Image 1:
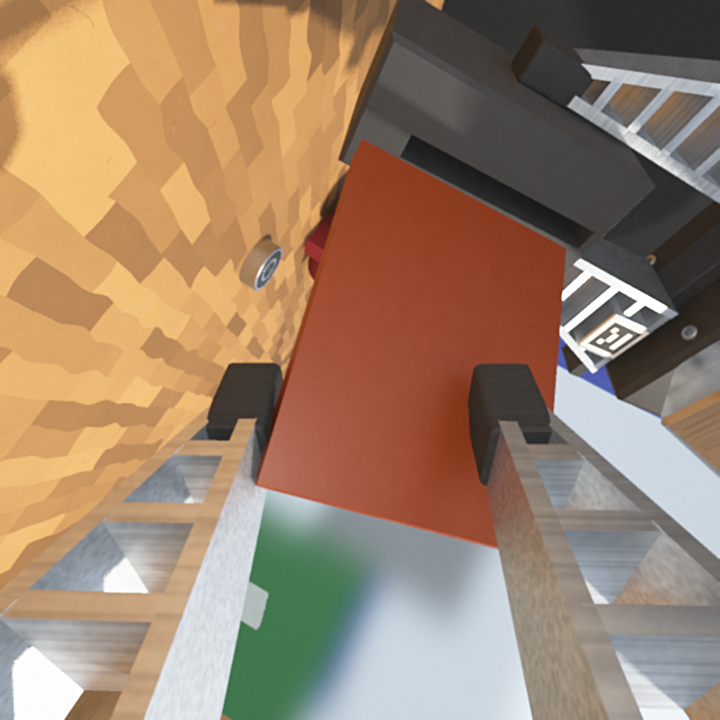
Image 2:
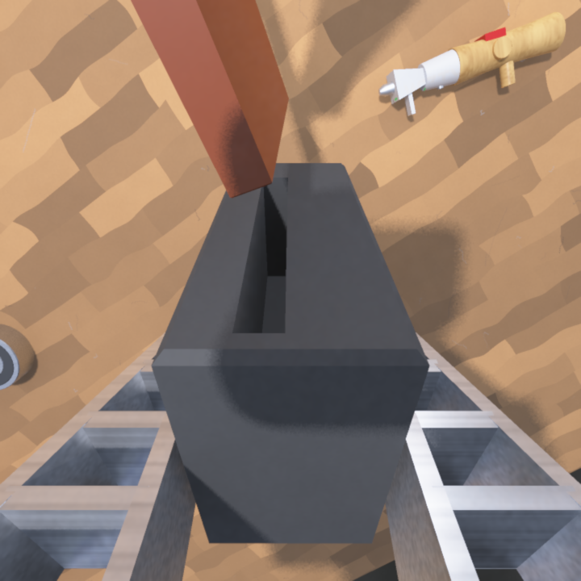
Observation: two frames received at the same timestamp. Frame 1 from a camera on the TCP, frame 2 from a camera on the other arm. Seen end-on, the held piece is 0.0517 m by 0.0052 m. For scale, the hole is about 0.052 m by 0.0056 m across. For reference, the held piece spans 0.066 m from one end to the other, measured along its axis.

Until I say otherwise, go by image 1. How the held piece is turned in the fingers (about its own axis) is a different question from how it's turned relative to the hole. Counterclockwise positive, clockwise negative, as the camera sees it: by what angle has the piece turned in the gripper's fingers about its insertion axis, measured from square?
-25°
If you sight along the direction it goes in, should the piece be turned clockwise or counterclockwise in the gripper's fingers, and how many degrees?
Counterclockwise, 25 degrees
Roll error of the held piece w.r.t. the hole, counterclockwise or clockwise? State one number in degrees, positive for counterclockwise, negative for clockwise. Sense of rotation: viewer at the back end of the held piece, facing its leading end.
-2
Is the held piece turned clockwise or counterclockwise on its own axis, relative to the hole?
clockwise
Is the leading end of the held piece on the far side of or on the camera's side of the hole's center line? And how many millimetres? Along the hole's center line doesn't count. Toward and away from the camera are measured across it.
camera's side, 7 mm
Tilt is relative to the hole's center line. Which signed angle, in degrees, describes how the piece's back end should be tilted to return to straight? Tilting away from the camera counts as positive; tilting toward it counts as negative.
-16°
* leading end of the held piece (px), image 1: [465, 204]
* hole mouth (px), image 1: [501, 196]
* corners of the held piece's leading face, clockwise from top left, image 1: [362, 138], [566, 247], [548, 258], [352, 156]
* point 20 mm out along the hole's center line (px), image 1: [510, 244]
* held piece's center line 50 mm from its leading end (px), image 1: [425, 427]
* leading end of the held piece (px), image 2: [269, 133]
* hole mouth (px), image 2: [270, 227]
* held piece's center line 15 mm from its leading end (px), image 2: [229, 31]
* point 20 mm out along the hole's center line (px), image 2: [265, 89]
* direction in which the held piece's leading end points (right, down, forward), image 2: [0.36, 0.75, 0.56]
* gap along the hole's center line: 12 mm
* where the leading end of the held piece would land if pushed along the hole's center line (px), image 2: [271, 202]
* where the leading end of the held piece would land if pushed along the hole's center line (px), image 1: [462, 176]
